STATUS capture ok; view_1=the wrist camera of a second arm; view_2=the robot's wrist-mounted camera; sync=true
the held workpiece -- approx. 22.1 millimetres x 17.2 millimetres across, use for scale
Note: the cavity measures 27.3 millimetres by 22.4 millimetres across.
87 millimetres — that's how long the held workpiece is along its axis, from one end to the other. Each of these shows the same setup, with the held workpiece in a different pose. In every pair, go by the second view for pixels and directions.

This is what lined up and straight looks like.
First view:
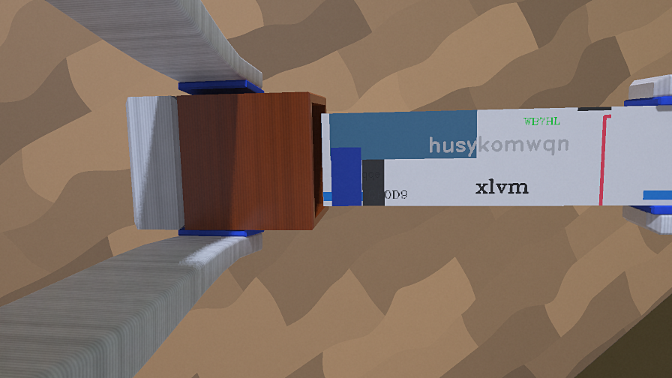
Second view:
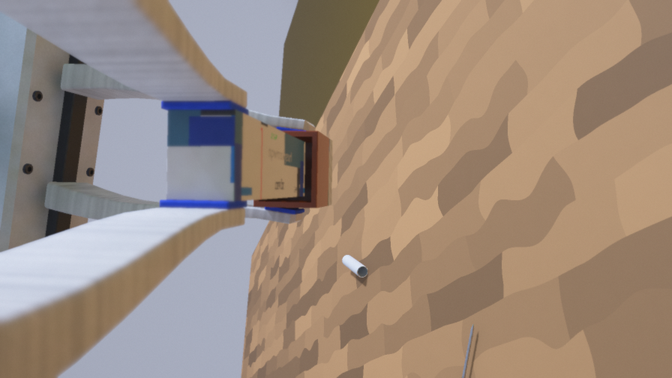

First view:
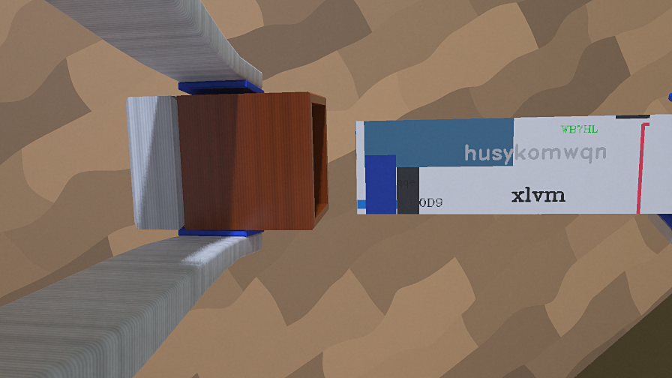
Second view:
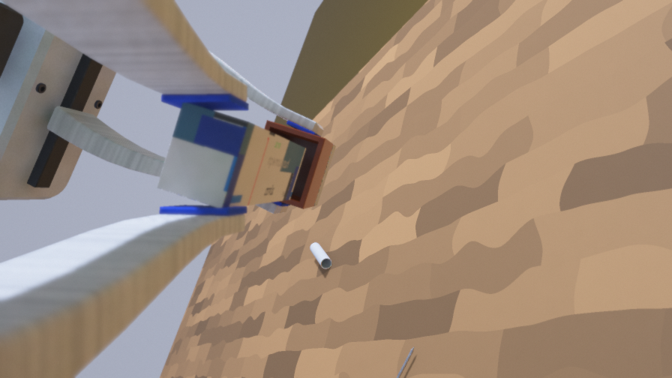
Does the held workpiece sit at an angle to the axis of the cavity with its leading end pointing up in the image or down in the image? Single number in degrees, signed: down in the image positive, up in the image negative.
0
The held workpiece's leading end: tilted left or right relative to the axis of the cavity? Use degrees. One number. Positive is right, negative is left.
0
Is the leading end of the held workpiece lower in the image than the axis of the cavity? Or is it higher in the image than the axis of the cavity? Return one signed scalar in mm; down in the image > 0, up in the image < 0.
1.8
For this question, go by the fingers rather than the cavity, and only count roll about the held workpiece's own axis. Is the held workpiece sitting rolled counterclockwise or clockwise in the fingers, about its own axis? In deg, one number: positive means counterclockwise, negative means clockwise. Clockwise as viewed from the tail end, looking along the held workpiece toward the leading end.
-17

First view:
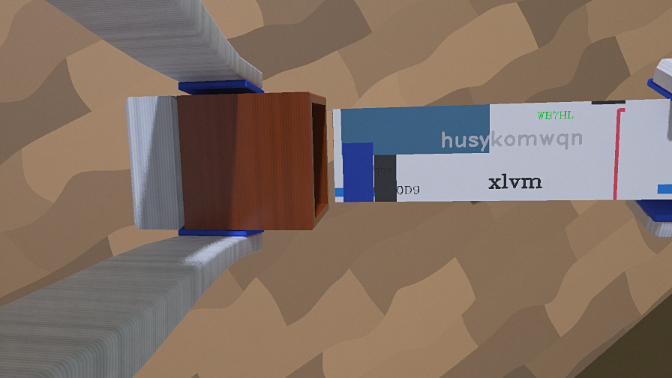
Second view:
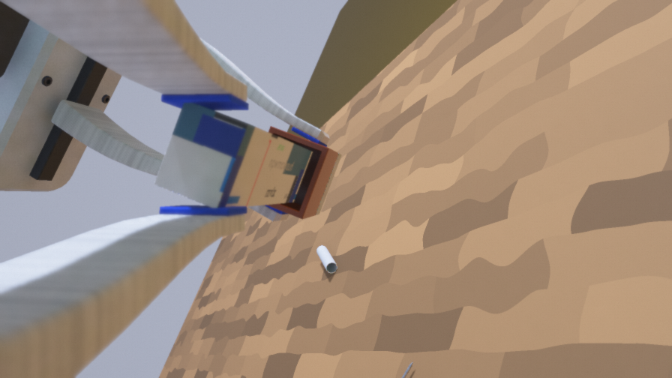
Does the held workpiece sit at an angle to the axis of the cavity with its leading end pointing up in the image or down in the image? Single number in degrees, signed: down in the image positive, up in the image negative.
0
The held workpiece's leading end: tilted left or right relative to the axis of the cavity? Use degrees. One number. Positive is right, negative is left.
0
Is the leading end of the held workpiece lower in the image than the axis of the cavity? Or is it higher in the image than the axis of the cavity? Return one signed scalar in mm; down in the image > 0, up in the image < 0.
-1.0
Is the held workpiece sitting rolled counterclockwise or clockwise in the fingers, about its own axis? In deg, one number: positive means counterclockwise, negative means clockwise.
-20

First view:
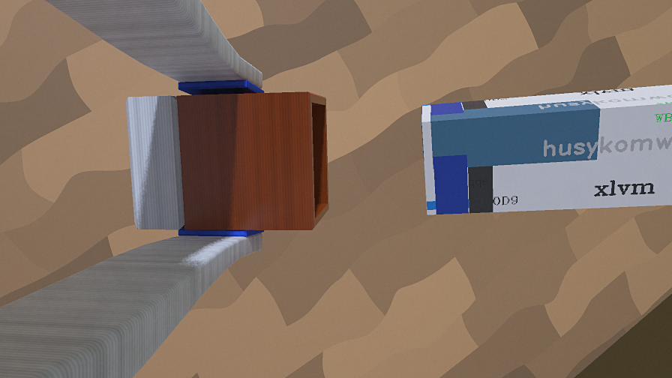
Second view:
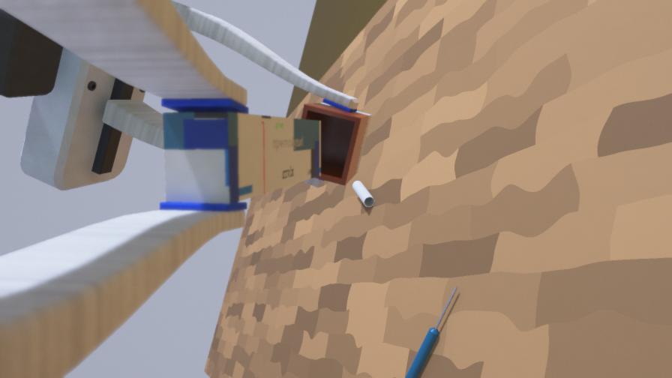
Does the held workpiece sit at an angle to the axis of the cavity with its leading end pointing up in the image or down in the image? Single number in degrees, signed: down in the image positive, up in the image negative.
4
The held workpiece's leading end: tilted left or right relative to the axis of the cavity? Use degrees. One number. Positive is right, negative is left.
3
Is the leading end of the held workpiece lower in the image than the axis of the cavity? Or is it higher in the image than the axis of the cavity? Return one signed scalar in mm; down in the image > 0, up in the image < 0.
-1.1
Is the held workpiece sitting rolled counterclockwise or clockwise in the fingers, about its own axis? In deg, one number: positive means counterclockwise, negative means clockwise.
-1
